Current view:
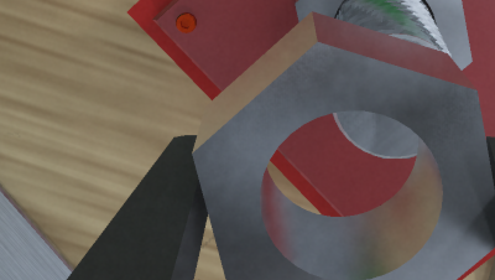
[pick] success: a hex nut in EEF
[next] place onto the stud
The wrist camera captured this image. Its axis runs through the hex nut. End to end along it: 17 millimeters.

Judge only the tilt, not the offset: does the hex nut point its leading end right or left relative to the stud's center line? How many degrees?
5° left
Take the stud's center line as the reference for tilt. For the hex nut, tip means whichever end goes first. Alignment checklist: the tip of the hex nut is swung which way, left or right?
left
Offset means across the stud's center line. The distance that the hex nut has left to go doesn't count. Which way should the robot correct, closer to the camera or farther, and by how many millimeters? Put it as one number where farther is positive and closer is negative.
-1.8 mm
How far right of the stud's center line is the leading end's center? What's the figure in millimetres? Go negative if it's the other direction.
-8.0
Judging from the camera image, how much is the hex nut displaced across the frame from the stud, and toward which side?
8.0 mm toward the left
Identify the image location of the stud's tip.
(396, 98)
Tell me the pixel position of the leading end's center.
(341, 144)
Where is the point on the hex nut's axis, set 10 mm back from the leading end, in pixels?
(347, 174)
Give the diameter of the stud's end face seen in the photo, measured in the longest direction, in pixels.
123
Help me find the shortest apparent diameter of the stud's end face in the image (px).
117
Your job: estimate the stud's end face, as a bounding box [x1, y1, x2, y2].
[334, 38, 457, 156]
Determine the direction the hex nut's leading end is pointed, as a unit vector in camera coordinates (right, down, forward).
[-0.07, -0.23, 0.97]
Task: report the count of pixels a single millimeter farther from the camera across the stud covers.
6.5
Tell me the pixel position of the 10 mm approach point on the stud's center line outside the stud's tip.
(400, 121)
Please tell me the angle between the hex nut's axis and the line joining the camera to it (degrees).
21
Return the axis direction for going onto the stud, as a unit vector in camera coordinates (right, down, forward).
[0.01, -0.23, 0.97]
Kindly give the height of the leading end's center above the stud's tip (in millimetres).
12.7
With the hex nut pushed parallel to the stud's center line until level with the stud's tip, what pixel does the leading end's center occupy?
(342, 113)
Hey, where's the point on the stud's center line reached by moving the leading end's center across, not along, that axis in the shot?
(401, 128)
